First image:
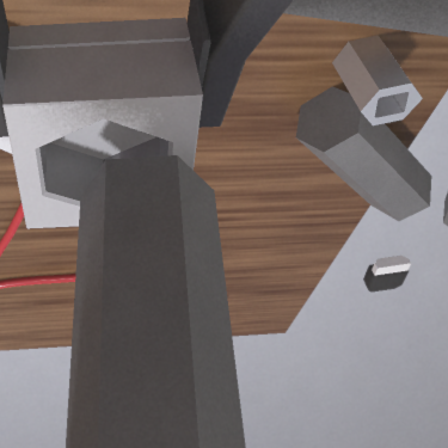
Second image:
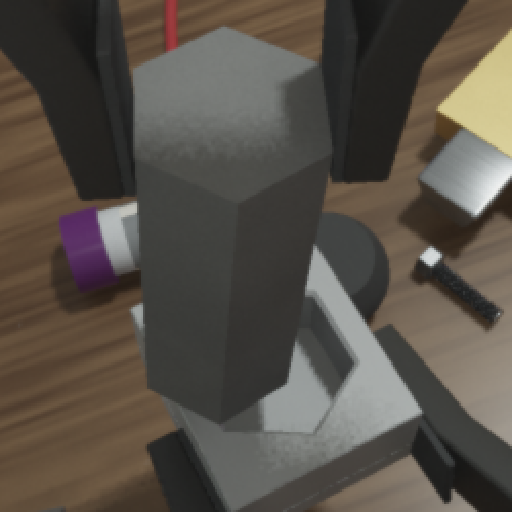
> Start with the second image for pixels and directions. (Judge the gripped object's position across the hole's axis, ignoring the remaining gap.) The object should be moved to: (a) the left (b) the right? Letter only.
b
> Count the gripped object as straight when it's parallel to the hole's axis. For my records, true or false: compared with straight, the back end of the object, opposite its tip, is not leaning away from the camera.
False
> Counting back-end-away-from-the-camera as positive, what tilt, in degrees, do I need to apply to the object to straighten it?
-2 degrees
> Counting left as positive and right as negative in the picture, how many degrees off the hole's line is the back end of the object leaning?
-4°
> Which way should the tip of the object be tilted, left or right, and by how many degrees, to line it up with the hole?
Right, 4 degrees
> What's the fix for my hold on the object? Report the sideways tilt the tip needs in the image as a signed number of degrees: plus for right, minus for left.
4°
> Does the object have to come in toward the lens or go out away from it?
in
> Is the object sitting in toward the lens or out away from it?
out
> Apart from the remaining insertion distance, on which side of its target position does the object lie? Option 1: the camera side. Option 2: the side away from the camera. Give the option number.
2
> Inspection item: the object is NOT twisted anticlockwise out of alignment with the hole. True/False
True
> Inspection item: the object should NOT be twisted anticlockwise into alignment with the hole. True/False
False
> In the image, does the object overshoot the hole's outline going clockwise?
Yes.
